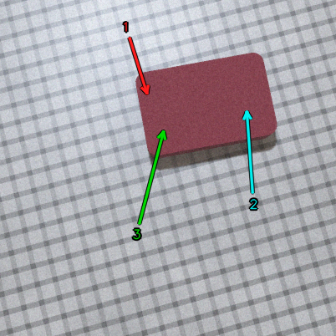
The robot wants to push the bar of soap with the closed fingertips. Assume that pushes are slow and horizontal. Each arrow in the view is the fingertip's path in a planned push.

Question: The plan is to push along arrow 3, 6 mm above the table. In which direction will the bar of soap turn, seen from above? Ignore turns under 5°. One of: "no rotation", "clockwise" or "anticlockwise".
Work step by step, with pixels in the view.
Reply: The push goes from (139, 223) to (163, 131).
In the view, it goes mostly up.
The center of mass is at (204, 106).
The push's line passes left of the center of mass.
Pushing up, left of the center of mass, turns it clockwise.
Answer: clockwise
